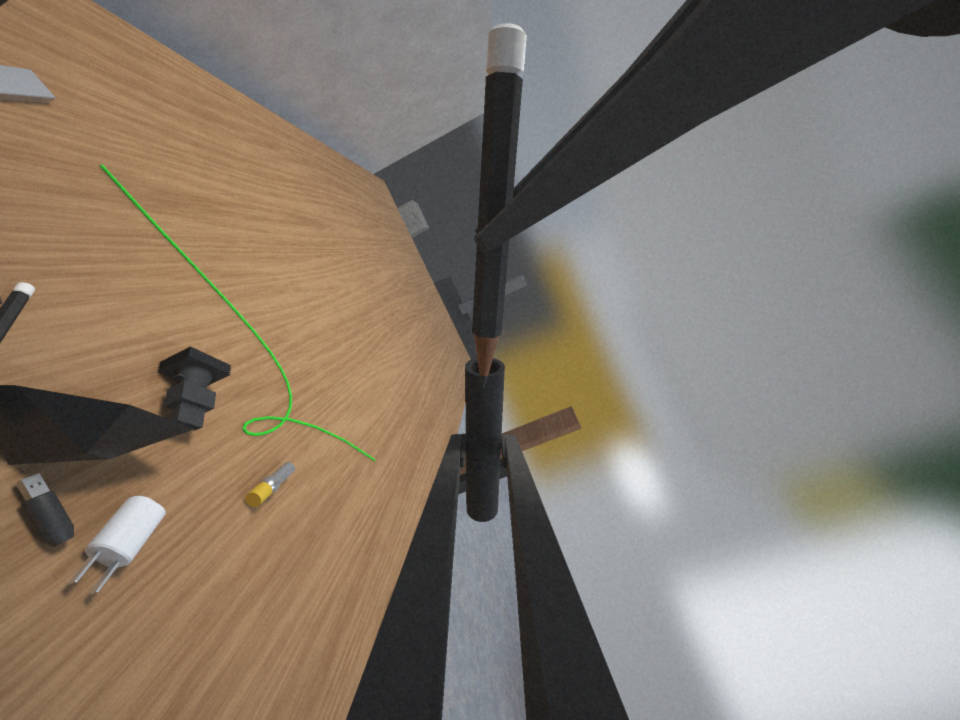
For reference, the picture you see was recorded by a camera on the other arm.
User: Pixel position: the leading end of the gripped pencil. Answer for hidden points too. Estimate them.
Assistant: x=483, y=387

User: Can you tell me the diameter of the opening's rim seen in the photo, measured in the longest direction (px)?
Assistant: 28

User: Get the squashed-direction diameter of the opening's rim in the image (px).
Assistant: 13

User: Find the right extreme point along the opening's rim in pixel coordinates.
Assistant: x=498, y=366

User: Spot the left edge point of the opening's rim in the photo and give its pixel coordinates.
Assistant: x=471, y=365

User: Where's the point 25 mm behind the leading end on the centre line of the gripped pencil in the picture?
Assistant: x=488, y=305

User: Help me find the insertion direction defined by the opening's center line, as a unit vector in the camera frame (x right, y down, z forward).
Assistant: [-0.01, 0.88, 0.47]

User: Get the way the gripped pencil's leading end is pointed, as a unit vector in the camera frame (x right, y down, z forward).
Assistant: [-0.06, 0.93, 0.37]

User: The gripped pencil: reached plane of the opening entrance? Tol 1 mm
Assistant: yes

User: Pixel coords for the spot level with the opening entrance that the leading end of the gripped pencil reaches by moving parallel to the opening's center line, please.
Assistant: x=483, y=387

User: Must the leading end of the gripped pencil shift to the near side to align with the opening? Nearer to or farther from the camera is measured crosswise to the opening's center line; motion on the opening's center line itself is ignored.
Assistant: no

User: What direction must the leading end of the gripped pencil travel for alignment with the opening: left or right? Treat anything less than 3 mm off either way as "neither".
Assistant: neither

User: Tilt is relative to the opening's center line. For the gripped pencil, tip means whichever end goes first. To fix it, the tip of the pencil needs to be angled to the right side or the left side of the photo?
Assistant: It needs to be angled to the right side.

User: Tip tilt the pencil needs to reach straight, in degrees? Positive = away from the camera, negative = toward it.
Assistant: +6.9°

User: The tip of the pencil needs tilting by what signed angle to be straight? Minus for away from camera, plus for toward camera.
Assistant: -6.9°
